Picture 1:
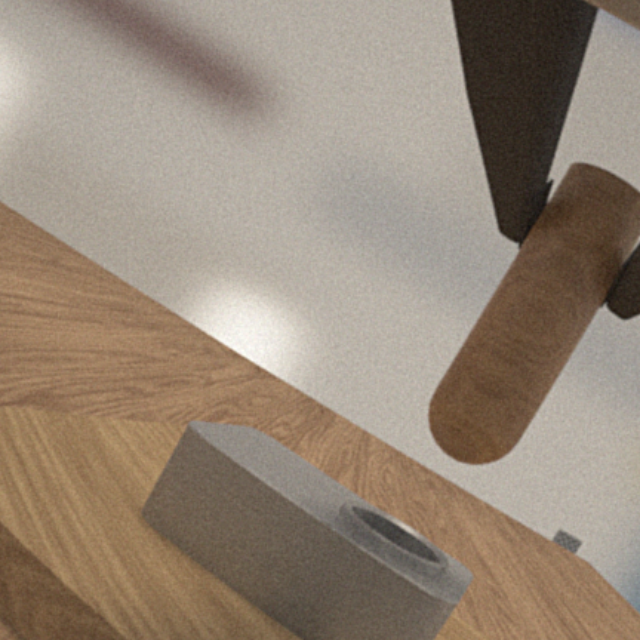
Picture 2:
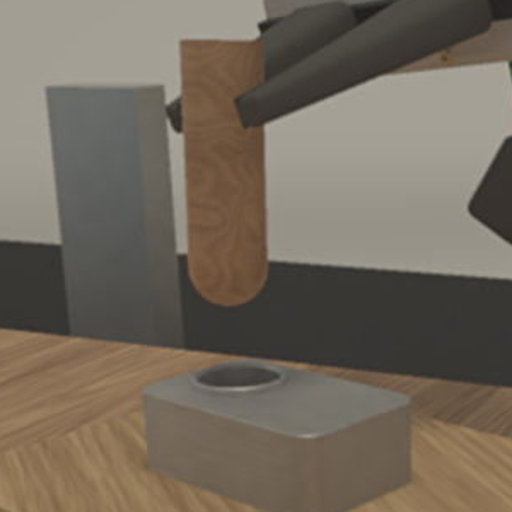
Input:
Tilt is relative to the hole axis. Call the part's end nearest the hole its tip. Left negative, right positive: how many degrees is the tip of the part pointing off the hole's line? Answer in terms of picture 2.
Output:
-1.6°
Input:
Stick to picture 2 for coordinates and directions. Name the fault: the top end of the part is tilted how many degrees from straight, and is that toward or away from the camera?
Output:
1.7 degrees away from the camera
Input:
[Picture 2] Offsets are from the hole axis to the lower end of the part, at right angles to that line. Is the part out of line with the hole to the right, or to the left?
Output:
left
